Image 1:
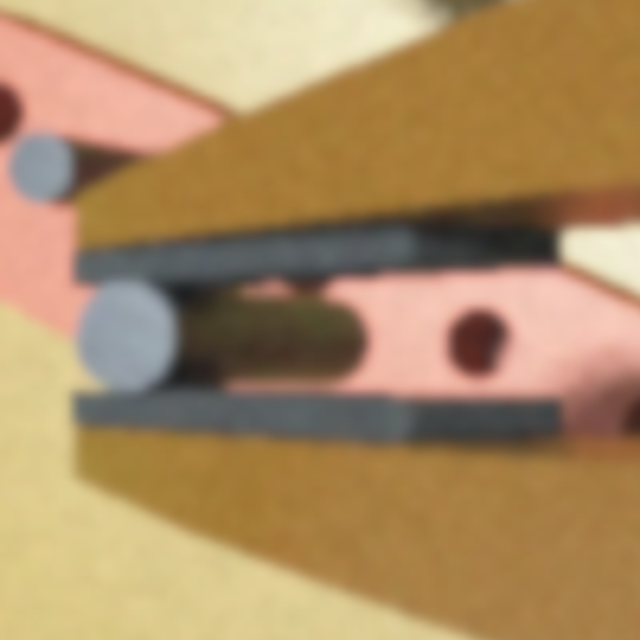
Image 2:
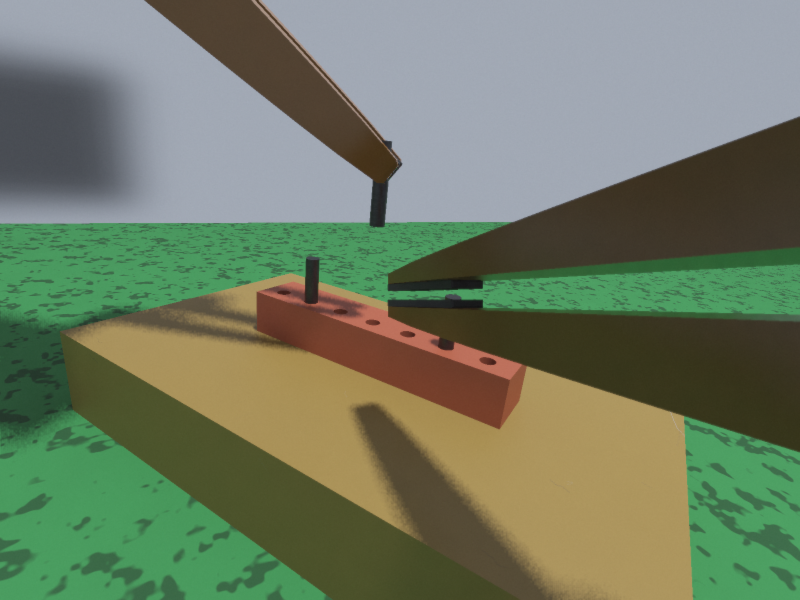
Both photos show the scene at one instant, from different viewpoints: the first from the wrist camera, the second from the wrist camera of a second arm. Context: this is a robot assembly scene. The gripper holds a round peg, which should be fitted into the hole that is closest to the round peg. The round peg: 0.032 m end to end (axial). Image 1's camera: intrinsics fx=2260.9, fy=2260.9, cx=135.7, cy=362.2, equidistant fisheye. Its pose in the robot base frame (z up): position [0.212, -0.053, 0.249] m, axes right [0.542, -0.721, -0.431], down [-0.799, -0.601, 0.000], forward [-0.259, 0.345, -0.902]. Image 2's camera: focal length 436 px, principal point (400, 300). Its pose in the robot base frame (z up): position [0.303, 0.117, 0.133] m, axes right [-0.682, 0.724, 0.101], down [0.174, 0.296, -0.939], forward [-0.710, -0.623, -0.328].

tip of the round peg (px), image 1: (328, 341)
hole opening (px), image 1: (479, 343)
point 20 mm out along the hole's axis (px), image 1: (405, 341)
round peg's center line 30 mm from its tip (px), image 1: (141, 336)
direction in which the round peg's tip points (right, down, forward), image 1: [0.43, 0.00, 0.90]
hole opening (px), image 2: (372, 322)
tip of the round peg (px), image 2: (376, 225)
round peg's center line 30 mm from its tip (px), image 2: (383, 146)
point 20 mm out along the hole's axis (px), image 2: (376, 278)
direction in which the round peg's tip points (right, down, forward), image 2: [-0.10, 0.94, 0.33]
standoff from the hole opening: 4.16 cm
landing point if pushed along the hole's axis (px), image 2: (368, 321)
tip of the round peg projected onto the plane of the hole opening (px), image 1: (498, 345)

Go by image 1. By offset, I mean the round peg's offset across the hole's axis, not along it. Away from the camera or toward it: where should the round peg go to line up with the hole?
Away from it

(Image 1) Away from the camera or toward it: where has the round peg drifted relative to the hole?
Toward it

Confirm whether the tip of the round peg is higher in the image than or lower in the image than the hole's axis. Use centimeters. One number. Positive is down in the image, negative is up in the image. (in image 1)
0.01

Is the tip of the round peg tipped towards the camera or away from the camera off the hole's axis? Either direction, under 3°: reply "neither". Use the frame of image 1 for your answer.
neither
